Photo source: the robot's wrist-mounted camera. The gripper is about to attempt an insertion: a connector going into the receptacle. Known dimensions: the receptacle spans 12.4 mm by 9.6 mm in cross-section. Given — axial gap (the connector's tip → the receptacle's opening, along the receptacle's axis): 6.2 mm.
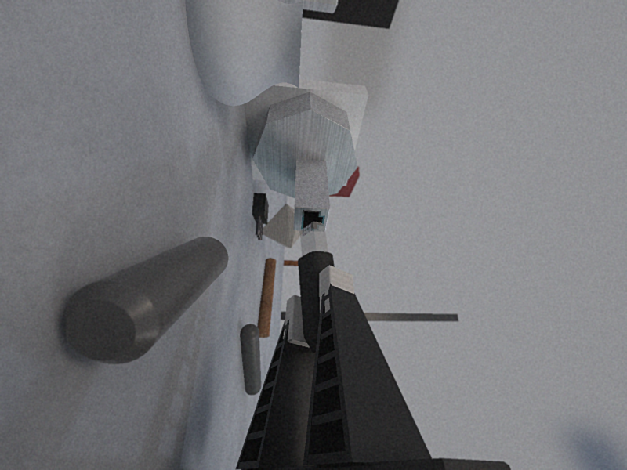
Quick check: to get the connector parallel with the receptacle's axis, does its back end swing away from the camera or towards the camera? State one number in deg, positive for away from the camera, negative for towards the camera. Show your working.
If it were straight, the connector would be seen about 49° from end-on
It's seen about 66° from end-on
Its back end leans 66 - 49 = 17° away from the camera, so its tip points towards the camera
=> -17
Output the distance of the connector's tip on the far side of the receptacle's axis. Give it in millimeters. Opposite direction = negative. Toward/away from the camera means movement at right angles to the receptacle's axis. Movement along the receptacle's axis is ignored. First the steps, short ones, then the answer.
Tip at x=311, y=227, receptacle at x=310, y=220
Gap along the axis ≈ 6.2 mm
Pushed straight in, it lands at x=311, y=217
Its miss has a component of 2.5 px towards the camera
Scale that way ≈ 1.35 px/mm
Offset = 2.5 / 1.35 = 1.9 mm
=> -1.9
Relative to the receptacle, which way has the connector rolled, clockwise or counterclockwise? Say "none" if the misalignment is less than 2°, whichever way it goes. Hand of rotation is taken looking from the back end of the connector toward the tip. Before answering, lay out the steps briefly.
Across its tip, its midline runs from x=304, y=225 to x=319, y=228
Matched to the receptacle, that would run from x=302, y=227 to x=320, y=226
So it's rolled about 29° clockwise
=> Clockwise
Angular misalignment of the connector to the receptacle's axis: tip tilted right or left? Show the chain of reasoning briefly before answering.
Tip at x=311, y=227
30 mm back along its center line: x=318, y=289
If it were straight, that would be at x=312, y=282
The difference has a component of 5.8 px right
At about 2.36 px/mm, that's 5.8 / 2.36 = 2.5 mm
Its back end leans asin(2.5 / 30) = 5° that way, so its tip points left
=> Left
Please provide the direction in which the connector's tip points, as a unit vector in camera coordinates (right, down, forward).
[-0.11, -0.92, 0.38]
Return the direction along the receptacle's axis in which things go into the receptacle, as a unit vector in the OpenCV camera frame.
[-0.03, -0.78, 0.63]
